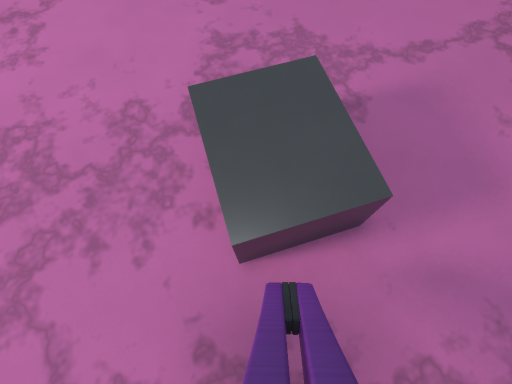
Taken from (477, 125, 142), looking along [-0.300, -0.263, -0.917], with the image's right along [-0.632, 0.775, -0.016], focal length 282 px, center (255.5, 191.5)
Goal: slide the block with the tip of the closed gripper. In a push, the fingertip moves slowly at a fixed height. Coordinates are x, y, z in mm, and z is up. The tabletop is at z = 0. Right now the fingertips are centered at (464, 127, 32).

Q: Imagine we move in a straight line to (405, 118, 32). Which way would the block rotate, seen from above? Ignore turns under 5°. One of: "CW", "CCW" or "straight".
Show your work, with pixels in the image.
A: The push goes from (288, 288) to (350, 164).
In the image, it goes mostly up.
The center of mass is at (277, 159). Projected to the push's height, it's at (279, 146).
The push's line passes right of the center of mass.
Pushing up, right of the center of mass, turns it counterclockwise.
Answer: CCW
